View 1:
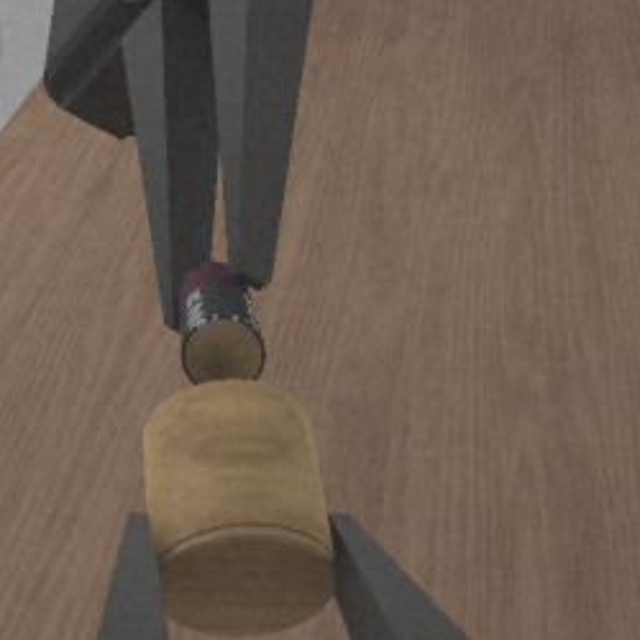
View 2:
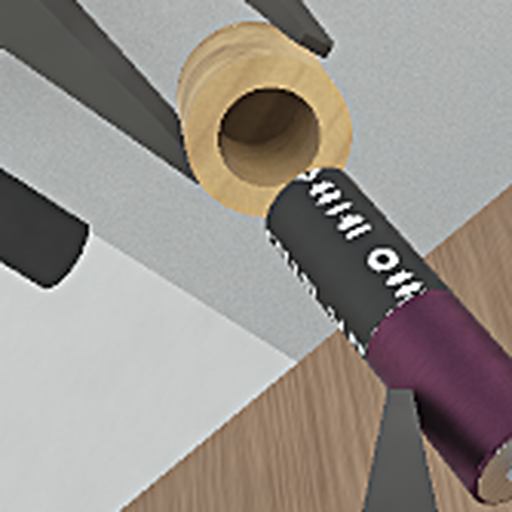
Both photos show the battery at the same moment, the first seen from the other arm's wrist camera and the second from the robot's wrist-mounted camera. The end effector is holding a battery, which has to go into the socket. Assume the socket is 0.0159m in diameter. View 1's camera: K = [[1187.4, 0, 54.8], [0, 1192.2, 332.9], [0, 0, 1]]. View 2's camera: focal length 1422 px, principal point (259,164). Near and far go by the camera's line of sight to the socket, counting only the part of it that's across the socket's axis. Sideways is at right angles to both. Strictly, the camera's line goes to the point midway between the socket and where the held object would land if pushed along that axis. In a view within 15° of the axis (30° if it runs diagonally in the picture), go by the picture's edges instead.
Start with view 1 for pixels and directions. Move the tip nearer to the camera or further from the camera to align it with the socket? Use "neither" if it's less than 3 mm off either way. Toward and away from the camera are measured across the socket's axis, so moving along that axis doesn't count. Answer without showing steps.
Nearer
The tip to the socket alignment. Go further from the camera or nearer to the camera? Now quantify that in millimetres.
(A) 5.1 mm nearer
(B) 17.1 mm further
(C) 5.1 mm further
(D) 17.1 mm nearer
A
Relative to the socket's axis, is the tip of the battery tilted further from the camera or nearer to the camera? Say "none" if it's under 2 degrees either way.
Nearer
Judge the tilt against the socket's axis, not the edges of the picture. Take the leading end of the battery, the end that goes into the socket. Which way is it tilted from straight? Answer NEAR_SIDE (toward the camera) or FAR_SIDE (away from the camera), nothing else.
NEAR_SIDE
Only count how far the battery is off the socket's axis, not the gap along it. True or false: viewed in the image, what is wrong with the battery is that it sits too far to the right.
True
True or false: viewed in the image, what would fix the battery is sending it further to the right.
False
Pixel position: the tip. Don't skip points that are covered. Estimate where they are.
(223,356)
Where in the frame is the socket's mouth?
(226,435)
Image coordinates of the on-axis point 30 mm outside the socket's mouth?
(210,299)
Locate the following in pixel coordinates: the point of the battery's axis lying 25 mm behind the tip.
(218,322)
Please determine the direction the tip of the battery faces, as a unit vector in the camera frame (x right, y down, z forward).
[-0.10, 0.24, -0.97]
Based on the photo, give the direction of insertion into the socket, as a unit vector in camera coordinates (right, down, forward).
[-0.01, 0.72, -0.70]
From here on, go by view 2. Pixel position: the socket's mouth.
(269,137)
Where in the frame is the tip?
(308,206)
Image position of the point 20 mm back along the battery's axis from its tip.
(385,298)
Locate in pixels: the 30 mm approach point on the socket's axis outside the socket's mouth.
(295,198)
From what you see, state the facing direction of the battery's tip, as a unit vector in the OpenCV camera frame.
[-0.48, -0.58, 0.66]
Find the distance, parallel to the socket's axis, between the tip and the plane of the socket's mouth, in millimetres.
21.2 mm
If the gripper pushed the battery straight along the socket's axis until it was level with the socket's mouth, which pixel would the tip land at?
(289,163)
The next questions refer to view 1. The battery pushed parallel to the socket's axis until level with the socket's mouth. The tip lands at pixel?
(235,455)
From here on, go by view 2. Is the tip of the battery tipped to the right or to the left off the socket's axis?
Left
